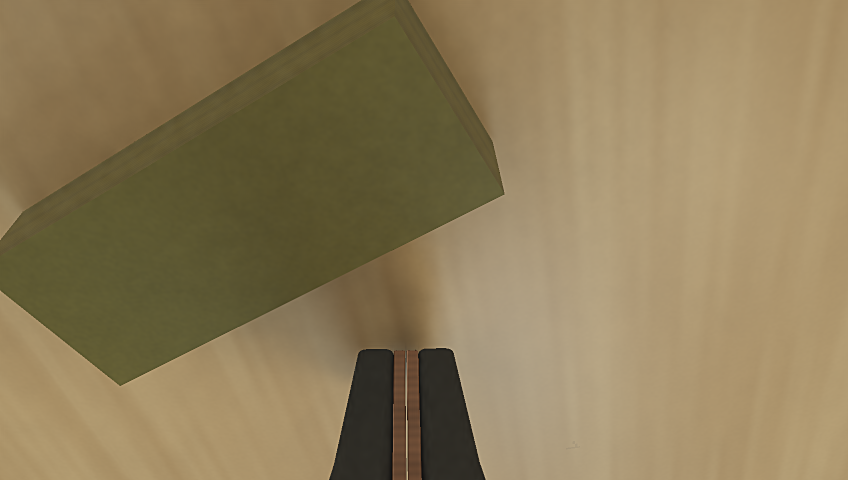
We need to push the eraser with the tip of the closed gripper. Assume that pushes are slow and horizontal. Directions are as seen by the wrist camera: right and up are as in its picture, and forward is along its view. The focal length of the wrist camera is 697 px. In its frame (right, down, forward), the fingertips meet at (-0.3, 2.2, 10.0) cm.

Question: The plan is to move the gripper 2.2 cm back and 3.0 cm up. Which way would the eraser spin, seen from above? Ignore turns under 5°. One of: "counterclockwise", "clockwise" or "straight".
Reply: counterclockwise

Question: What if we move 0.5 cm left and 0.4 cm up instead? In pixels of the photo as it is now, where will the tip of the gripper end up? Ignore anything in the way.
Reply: (374, 366)
